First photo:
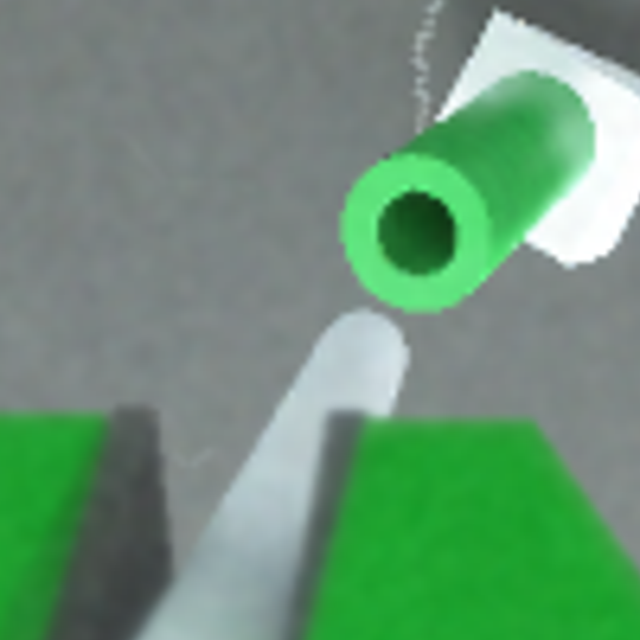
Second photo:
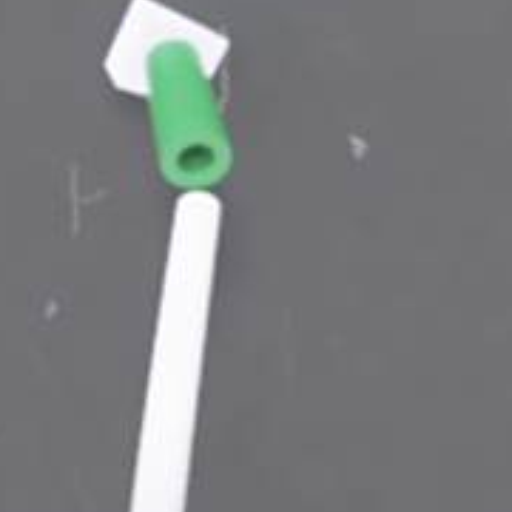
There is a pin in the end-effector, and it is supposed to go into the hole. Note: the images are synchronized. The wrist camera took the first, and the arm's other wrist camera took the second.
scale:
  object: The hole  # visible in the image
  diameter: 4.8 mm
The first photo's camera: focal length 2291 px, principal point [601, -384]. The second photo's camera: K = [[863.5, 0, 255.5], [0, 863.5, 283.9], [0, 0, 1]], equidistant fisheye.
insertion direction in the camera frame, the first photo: [0.25, -0.01, 0.97]
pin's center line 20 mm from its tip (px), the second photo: [177, 361]
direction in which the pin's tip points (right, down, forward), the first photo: [-0.03, 0.16, 0.99]
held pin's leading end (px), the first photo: [362, 355]
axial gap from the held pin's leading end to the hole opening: 12 mm
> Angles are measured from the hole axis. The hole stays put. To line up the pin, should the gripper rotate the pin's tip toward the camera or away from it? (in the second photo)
Rotate the tip 8° away from the camera.
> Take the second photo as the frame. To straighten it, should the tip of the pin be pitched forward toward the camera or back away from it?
The tip should be pitched back away from the camera.
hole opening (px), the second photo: [196, 160]
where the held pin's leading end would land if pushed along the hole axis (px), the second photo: [184, 142]
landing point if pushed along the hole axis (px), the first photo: [436, 287]
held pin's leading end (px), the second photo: [199, 204]
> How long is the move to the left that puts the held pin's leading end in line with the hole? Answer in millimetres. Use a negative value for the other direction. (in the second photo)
-1
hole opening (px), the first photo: [416, 233]
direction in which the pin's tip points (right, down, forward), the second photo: [0.07, -0.83, 0.56]
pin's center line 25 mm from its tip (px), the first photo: [317, 453]
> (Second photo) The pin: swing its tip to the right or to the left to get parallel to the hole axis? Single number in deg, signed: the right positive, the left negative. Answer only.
-17
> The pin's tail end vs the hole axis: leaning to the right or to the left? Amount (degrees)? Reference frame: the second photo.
17 deg left
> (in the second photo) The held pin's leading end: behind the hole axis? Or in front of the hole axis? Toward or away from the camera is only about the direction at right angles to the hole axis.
in front
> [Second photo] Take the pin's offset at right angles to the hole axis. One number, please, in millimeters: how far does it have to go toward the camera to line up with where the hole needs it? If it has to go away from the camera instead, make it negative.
-3 mm
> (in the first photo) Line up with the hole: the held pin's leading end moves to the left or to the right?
left
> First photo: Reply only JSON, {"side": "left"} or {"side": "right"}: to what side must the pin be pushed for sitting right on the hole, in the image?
{"side": "left"}
